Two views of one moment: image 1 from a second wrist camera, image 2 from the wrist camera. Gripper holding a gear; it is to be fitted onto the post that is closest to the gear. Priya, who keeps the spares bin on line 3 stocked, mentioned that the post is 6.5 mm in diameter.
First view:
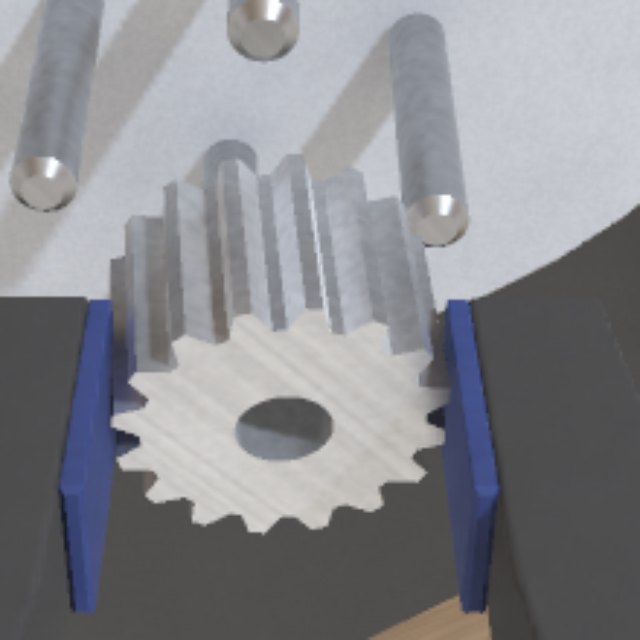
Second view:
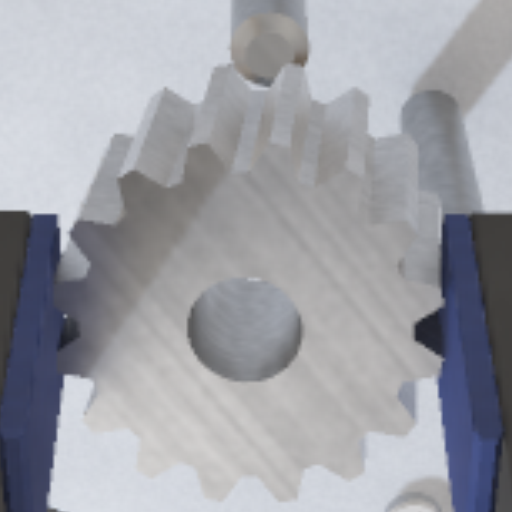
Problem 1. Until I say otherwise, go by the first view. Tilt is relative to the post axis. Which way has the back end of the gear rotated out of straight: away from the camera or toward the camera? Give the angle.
Away from the camera, 5°

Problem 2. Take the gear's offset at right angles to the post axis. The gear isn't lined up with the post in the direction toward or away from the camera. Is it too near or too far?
Too far

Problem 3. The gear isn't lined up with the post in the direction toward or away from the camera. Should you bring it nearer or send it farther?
Nearer

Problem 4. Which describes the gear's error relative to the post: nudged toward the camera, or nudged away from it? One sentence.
It's nudged away from the camera.

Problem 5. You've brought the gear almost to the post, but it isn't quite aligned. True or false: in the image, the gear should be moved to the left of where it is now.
True

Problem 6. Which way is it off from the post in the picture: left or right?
Right

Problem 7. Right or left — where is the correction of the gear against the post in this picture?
Left

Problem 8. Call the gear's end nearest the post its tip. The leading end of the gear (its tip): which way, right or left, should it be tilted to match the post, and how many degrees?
Right, 5°

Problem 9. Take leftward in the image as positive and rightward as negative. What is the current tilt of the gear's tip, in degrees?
5°

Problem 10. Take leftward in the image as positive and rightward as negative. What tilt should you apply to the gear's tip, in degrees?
-5°
